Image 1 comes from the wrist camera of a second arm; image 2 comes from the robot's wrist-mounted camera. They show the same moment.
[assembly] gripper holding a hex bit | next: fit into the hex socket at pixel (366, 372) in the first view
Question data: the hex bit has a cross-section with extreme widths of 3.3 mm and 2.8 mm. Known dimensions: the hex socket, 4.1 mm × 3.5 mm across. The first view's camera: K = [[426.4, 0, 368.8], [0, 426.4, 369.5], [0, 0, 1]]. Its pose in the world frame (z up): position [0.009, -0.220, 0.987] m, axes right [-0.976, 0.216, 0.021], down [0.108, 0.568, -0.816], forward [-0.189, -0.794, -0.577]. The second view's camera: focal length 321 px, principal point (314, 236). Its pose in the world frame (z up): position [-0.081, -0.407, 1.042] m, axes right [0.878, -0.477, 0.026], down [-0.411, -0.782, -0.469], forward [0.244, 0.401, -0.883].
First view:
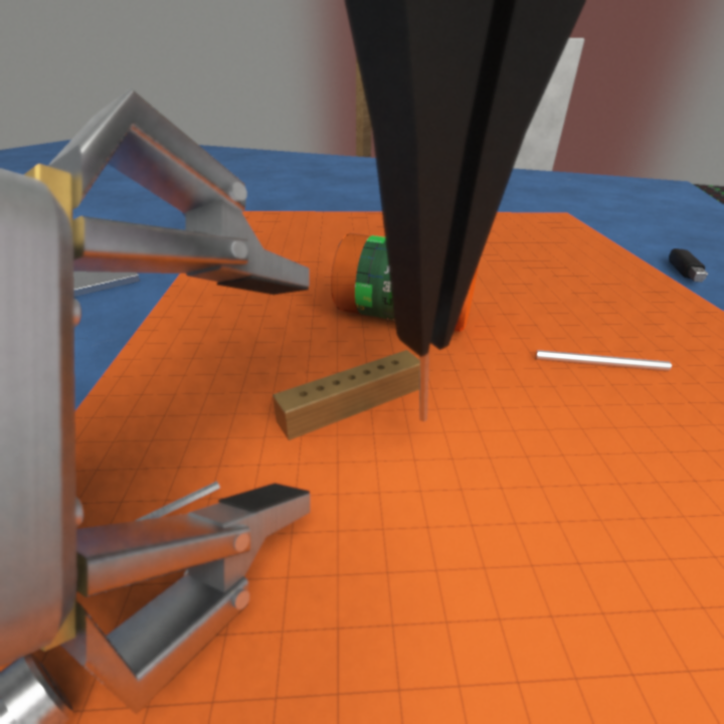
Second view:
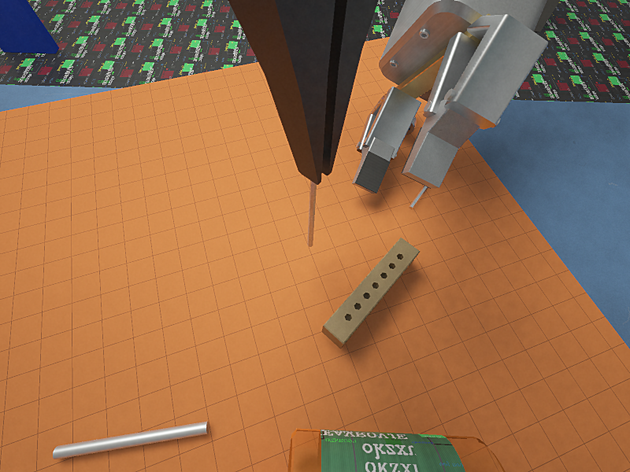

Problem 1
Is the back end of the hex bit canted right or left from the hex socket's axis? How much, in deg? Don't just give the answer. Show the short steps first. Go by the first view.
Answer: Lower end at (423, 418)
30 mm back along its center line: (424, 373)
If it were straight, that would be at (431, 354)
The difference has a component of 7.7 px left
At about 2.95 px/mm, that's 7.7 / 2.95 = 2.6 mm
Its back end leans asin(2.6 / 30) = 5° that way, so its lower end points right
Answer: Left, 5 degrees

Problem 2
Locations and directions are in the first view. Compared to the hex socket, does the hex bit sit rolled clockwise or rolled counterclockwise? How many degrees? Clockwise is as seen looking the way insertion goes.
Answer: Hard to tell from this view: somewhere between 31 degrees clockwise and 8 degrees counterclockwise. A closer look or another angle would help.

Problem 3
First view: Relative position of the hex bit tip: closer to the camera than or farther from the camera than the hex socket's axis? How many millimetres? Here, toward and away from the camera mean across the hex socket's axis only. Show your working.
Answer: The first view: lower end at (423, 418), hex socket at (366, 372)
The second view: lower end at (310, 245), hex socket at (366, 295)
Let g be the gap along the axis, d the offset away from the first view's camera, and s the offset to the right in the first view
s ≈ 25.3 mm
In the first view it looks -17.6 mm out along the axis: 0.81 g + 0.58 d - 0.05 s = -17.6
In the second view it looks 8.8 mm out along the axis: 0.35 g - 0.69 d - 0.63 s = 8.8
Solving: g = 4.0 mm, d = -33.8 mm
Answer: Closer, 33.8 mm

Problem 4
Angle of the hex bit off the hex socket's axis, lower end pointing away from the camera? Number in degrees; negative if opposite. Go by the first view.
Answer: 19
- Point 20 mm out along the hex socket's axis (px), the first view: (367, 334)
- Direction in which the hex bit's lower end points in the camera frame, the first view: [0.09, 0.59, 0.80]
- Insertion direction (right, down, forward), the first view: [-0.02, 0.82, 0.58]
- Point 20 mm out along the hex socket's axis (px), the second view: (373, 283)
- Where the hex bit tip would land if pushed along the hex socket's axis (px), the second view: (310, 248)
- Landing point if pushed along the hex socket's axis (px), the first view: (422, 426)

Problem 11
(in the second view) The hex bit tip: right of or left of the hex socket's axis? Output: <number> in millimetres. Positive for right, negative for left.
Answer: -37.3

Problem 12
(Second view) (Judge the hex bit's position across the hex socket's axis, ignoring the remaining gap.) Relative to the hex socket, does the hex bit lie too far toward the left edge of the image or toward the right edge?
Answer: It lies too far toward the left edge.

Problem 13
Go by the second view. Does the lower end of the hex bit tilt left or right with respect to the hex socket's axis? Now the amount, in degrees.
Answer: Right, 3 degrees

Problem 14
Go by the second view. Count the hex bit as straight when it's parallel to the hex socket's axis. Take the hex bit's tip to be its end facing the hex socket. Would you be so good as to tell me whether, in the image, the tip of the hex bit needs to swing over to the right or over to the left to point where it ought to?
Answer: It needs to swing 3° over to the left.
